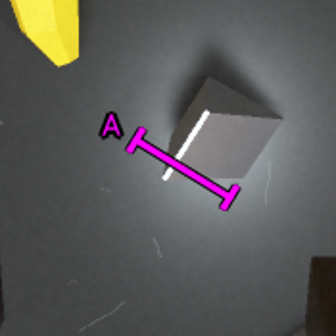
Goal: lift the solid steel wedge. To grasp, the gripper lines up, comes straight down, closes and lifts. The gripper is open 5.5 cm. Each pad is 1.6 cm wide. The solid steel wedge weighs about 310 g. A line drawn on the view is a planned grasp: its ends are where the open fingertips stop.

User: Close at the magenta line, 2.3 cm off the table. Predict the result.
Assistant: It swings in the fingers, since they grip too far from its center of mass.
